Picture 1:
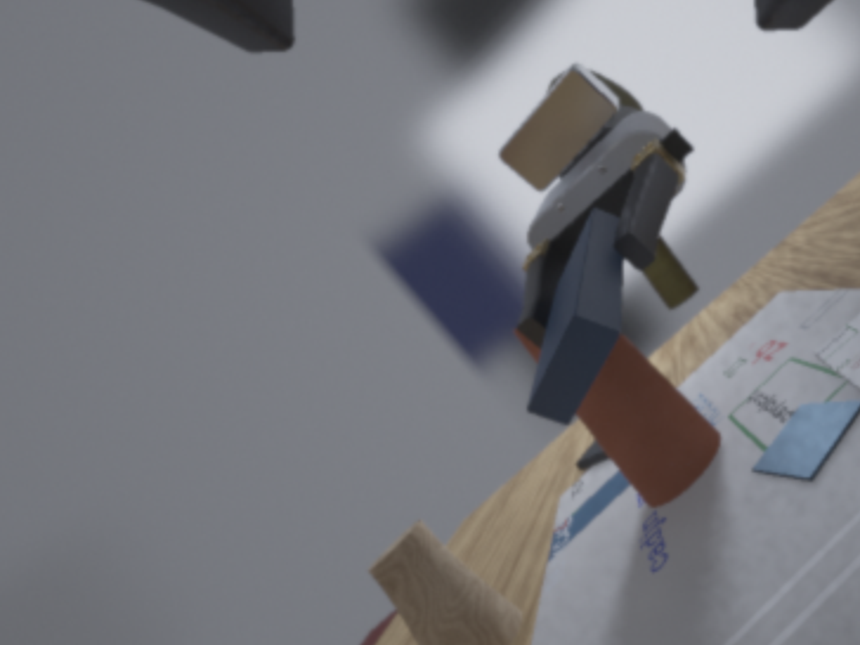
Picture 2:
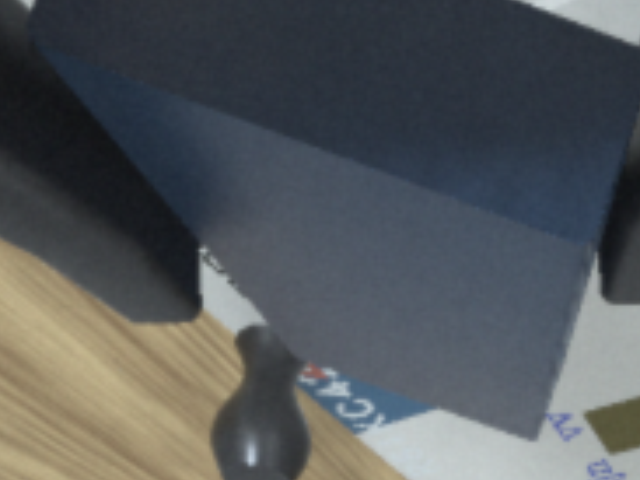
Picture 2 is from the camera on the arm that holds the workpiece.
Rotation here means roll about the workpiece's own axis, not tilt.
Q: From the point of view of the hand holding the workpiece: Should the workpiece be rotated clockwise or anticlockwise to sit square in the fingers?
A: Anticlockwise
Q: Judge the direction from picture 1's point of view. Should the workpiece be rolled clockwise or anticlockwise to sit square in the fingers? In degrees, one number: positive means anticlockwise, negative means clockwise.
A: -22
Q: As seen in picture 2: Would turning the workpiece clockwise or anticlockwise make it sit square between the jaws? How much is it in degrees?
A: Anticlockwise, 22 degrees
